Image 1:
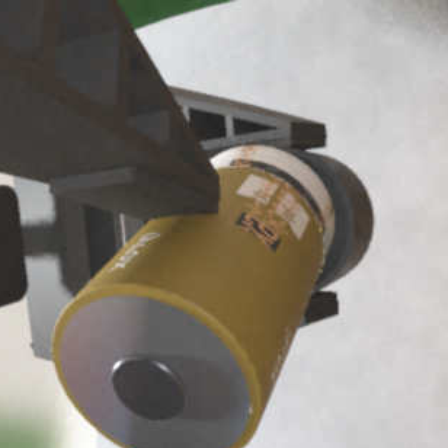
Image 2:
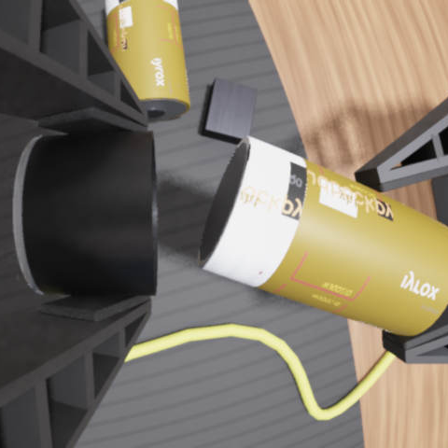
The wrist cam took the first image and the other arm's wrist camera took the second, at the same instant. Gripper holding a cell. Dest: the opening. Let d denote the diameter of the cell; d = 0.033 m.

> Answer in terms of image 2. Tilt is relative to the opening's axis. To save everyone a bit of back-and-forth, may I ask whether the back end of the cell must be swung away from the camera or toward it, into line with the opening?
Toward
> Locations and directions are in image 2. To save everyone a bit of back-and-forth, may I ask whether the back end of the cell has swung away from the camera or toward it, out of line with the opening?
Away
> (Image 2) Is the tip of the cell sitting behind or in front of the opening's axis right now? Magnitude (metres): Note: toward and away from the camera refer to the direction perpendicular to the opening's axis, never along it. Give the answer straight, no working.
0.0014 m behind
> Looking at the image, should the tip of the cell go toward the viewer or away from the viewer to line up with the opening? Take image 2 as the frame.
toward
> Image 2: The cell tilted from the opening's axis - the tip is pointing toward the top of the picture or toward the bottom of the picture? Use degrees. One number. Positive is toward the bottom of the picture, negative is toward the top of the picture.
-21
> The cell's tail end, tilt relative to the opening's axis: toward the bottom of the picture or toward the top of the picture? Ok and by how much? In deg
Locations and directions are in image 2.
21 degrees down
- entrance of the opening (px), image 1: (278, 224)
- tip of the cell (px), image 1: (260, 216)
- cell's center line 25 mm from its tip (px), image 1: (226, 268)
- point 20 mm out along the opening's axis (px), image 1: (248, 229)
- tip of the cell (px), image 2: (222, 201)
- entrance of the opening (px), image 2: (155, 213)
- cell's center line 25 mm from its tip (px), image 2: (313, 236)
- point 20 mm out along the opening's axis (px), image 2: (240, 211)
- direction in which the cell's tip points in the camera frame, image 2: [-0.94, -0.34, 0.03]
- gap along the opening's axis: 0.0158 m
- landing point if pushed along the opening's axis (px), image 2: (155, 202)
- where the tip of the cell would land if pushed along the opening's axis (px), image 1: (283, 213)
